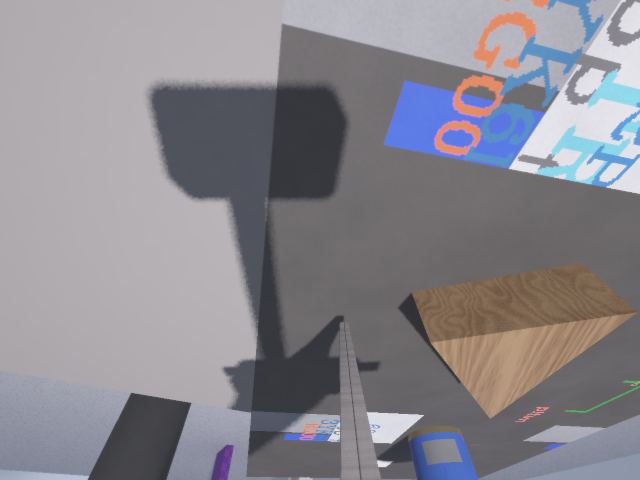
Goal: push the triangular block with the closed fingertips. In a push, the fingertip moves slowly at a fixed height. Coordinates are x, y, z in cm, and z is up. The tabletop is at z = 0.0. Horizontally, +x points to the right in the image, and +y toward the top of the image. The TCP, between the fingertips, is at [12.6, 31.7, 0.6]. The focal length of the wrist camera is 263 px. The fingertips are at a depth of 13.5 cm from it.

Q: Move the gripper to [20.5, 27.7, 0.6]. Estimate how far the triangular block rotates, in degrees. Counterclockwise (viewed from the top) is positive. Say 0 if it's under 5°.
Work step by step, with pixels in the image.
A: The push goes from [343, 323] to [468, 359].
In the image, it goes mostly right.
The center of mass is at [496, 342]. Projected to the push's height, it's at [488, 329].
The push's line passes below the center of mass.
Pushing right, below the center of mass, turns it counterclockwise.
Answer: 12

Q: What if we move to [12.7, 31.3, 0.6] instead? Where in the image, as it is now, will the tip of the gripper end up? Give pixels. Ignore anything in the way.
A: [346, 328]

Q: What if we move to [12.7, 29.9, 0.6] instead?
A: [343, 342]
